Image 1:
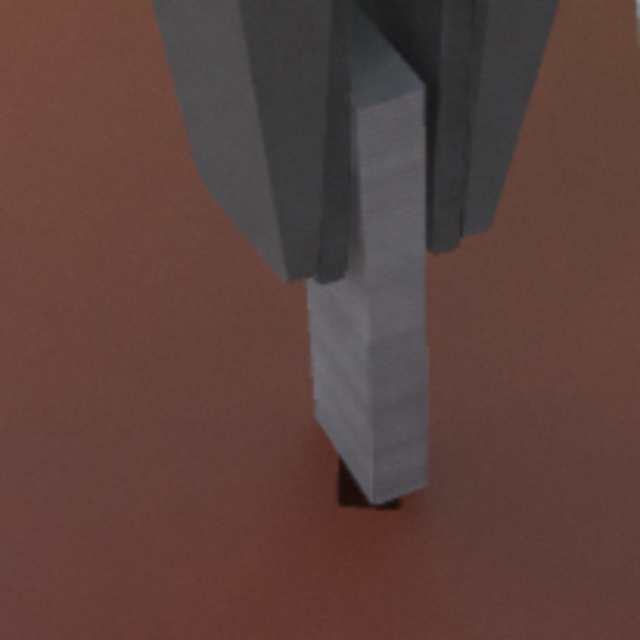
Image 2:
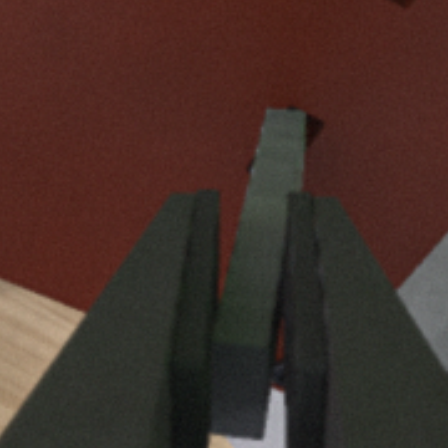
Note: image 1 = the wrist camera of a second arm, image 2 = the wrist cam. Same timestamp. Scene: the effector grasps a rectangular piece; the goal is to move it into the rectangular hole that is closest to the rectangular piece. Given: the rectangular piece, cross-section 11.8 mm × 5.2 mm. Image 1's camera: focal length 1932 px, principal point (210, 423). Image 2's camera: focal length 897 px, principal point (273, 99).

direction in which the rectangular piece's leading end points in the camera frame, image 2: [0.11, -0.48, 0.87]
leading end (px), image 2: (284, 149)
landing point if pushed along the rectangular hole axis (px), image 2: (284, 146)
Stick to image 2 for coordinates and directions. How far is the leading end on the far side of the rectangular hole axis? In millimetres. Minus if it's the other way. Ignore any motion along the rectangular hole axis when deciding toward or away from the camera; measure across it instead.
-0.1
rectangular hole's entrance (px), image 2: (284, 147)
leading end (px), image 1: (370, 448)
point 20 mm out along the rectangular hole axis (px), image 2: (282, 249)
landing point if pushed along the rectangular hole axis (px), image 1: (369, 453)
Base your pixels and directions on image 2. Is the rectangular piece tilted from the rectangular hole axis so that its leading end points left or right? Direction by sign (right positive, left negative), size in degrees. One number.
5
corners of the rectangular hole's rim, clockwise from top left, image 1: (341, 400), (404, 405), (401, 511), (336, 506)
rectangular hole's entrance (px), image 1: (370, 454)
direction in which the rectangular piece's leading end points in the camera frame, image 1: [0.09, 0.67, 0.73]
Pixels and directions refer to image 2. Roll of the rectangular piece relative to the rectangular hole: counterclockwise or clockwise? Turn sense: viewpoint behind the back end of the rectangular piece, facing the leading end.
counterclockwise
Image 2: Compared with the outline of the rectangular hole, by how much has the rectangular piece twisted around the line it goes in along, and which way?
Anticlockwise, 28°.
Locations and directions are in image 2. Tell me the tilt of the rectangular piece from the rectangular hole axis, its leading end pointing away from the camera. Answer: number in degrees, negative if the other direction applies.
3
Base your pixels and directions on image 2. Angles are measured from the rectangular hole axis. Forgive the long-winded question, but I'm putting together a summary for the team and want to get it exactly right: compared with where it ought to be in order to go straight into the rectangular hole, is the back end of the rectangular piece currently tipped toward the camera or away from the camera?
Toward
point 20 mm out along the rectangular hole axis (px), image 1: (391, 287)
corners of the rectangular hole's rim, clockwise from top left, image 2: (289, 104), (326, 122), (279, 187), (244, 170)
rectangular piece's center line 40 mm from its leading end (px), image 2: (240, 379)
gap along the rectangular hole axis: 0.7 mm
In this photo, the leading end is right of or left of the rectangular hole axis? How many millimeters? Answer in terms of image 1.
left, 0.1 mm
